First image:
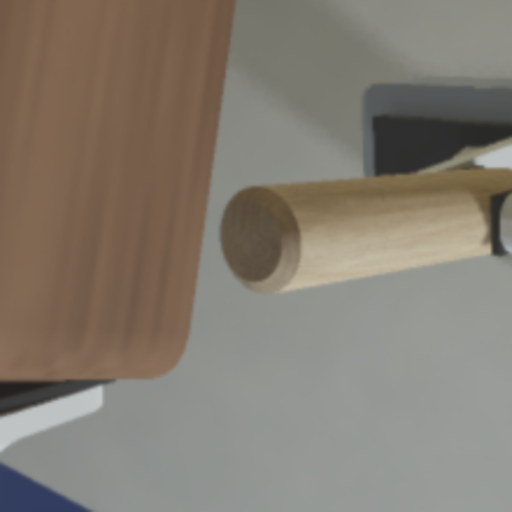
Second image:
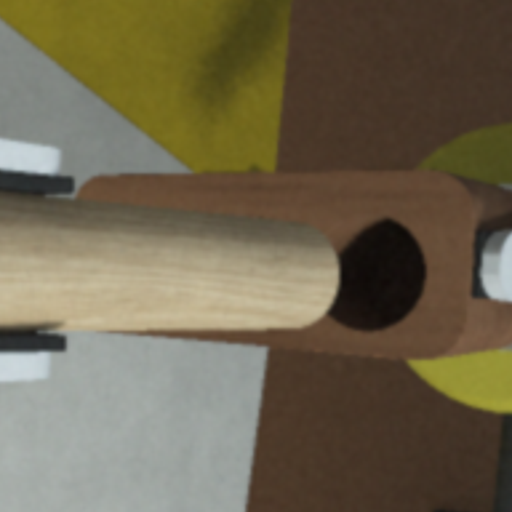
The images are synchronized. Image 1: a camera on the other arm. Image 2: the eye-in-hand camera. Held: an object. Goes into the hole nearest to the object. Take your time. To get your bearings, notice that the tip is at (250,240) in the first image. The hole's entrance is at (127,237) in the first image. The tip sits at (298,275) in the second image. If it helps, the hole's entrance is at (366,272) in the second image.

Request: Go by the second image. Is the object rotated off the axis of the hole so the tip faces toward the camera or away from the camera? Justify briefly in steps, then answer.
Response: If it were straight, the object would be seen about 24° from end-on
It's seen about 33° from end-on
Its rear end leans 33 - 24 = 9° away from the camera, so its tip points toward the camera
So: toward
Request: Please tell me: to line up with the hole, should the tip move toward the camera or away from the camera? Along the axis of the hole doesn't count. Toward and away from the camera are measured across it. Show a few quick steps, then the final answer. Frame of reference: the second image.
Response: The second image: tip at (298,275), hole at (366,272)
The first image: tip at (250,240), hole at (127,237)
Let g be the gap along the axis, d the offset away from the second image's camera, and s the offset downward in the second image
s ≈ 0.7 mm
In the second image it looks 10.1 mm out along the axis: 0.35 g + 0.94 d = 10.1
In the first image it looks 18.8 mm out along the axis: 0.75 g + 0.07 d + 0.66 s = 18.8
Solving: g = 24.3 mm, d = 1.7 mm
So: toward
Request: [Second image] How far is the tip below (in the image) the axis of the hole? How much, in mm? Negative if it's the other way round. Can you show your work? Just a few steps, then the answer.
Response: Tip at (298,275), hole at (366,272)
Gap along the axis ≈ 24.4 mm
Pushed straight in, it lands at (357,276)
Its miss has a component of 4.1 px down in the image
Scale that way ≈ 5.8 px/mm
Offset = 4.1 / 5.8 = 0.7 mm
So: +0.7
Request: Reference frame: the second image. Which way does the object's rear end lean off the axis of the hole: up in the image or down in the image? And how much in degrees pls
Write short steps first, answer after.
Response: Tip at (298,275)
50 mm back along its center line: (72,264)
If it were straight, that would be at (123,271)
The difference has a component of 5.6 px up in the image
At about 8.19 px/mm, that's 5.6 / 8.19 = 0.7 mm
Its rear end leans asin(0.7 / 50) = 1° that way, so its tip points down in the image
So: up, 1°
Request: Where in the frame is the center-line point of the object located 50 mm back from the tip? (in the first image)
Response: (431,217)
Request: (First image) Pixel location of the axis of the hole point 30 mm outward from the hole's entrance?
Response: (269,252)
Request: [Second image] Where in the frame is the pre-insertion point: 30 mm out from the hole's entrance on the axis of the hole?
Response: (293,270)
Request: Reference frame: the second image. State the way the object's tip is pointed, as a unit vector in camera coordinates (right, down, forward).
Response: [0.73, 0.02, 0.68]
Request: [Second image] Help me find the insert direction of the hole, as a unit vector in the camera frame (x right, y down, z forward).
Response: [0.62, 0.00, 0.79]
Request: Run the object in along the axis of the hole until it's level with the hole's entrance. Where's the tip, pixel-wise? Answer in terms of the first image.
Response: (132,227)
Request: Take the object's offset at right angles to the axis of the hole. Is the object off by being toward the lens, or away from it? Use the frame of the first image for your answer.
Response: Toward the lens, 0.9 mm.
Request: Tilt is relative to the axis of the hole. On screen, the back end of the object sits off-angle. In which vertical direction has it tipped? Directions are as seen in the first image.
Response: Up
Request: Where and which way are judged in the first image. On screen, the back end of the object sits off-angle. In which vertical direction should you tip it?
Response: Down
